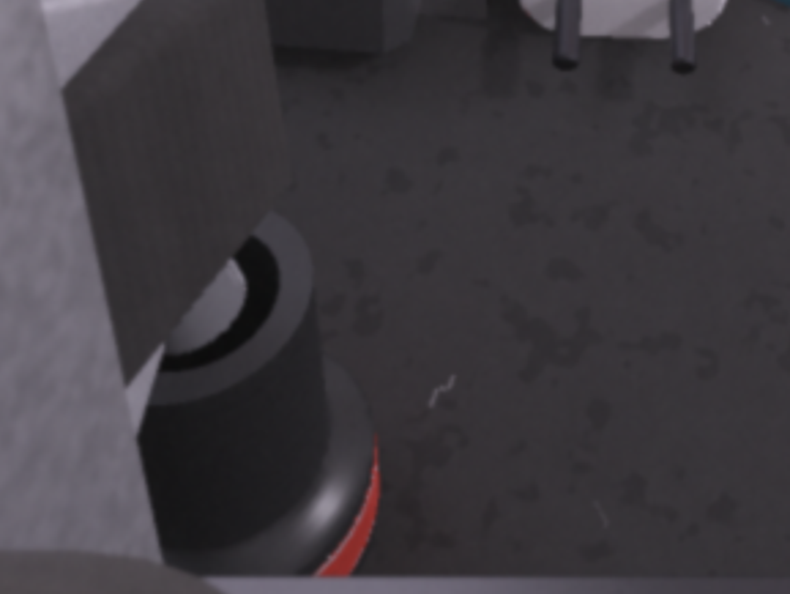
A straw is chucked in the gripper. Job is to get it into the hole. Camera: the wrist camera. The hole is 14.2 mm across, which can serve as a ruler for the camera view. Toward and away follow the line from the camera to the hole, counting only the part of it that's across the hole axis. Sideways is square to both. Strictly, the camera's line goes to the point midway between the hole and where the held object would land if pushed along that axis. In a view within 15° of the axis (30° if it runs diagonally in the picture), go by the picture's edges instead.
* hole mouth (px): (194, 295)
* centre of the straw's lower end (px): (191, 306)
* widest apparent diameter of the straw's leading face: 121 px
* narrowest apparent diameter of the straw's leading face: 76 px
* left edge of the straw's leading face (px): (136, 332)
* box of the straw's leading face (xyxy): [136, 261, 245, 354]
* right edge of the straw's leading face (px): (244, 281)
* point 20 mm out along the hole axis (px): (164, 163)
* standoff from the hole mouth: 1.1 mm
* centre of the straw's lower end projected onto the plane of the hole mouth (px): (193, 312)

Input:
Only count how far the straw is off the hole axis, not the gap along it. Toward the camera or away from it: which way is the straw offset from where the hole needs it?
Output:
Toward

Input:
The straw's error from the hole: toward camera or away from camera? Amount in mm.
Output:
Toward camera, 1.7 mm.

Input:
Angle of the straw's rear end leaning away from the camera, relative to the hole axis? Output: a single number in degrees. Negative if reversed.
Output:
+7

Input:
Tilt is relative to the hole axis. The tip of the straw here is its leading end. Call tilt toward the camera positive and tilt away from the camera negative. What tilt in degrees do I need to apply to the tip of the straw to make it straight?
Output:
-7°

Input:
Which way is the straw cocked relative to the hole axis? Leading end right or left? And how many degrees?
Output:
right, 11°

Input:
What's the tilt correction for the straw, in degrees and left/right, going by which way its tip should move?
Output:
11° left
